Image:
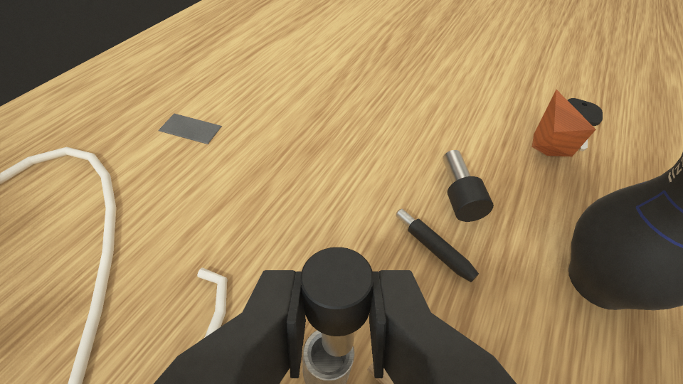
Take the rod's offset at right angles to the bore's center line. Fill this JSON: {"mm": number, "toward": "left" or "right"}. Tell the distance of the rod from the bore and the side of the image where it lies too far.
{"mm": 2.5, "toward": "right"}

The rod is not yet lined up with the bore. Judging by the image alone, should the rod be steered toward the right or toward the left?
Toward the left

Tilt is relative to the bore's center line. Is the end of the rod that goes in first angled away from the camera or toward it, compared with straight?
toward

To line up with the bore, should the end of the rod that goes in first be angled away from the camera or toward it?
away

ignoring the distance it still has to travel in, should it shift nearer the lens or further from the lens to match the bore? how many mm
nearer the lens, 1.8 mm

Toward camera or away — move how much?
1.8 mm toward the camera.

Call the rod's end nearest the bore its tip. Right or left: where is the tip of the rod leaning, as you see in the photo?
right

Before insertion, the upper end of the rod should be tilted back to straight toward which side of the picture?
Right

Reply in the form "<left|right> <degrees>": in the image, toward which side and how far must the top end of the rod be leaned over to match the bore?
right 5
